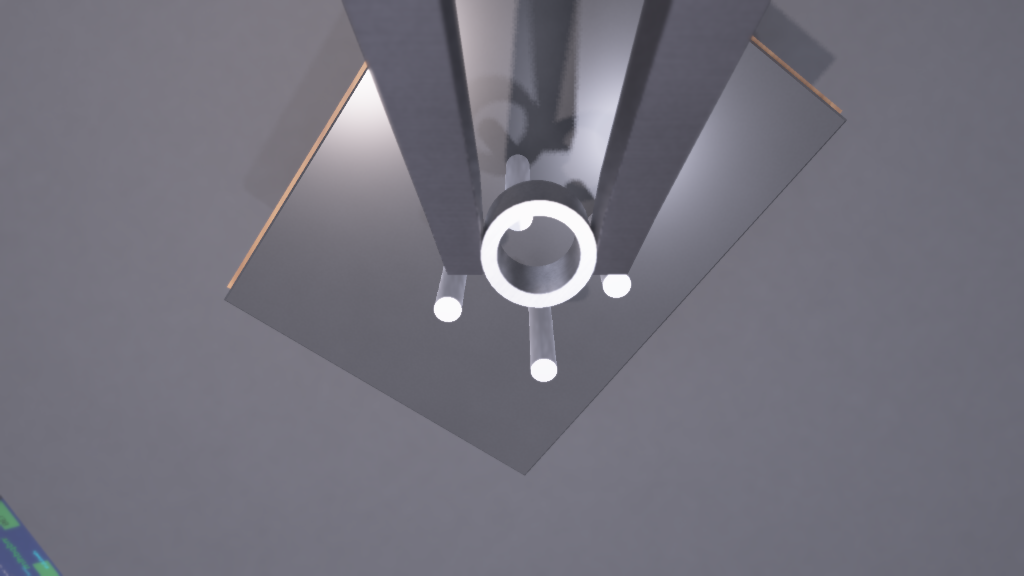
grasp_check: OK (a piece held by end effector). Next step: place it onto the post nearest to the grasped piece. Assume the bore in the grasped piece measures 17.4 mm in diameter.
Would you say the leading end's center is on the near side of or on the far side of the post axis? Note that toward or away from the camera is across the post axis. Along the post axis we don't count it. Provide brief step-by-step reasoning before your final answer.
Leading end at (536, 230), post at (518, 217)
Gap along the axis ≈ 3.6 mm
Pushed straight on, it lands at (536, 225)
Its miss has a component of 8.7 px to the far side
Scale that way ≈ 4.19 px/mm
Offset = 8.7 / 4.19 = 2.1 mm
Answer: Far side
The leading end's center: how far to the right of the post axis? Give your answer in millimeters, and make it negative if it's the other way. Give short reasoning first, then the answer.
Leading end at (536, 230), post at (518, 217)
Gap along the axis ≈ 3.6 mm
Pushed straight on, it lands at (536, 225)
Its miss has a component of 17.7 px right
Scale that way ≈ 4.42 px/mm
Offset = 17.7 / 4.42 = 4.0 mm
Answer: 4.0
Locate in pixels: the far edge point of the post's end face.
(518, 230)
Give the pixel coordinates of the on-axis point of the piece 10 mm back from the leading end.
(537, 246)
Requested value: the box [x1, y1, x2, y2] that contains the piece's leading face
[484, 179, 588, 278]
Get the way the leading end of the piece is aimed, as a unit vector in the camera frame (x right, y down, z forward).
[0.00, -0.41, 0.91]
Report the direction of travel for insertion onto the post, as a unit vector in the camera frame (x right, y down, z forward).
[0.01, -0.41, 0.91]
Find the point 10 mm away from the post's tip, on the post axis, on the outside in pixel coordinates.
(518, 232)
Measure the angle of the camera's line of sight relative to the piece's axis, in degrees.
20
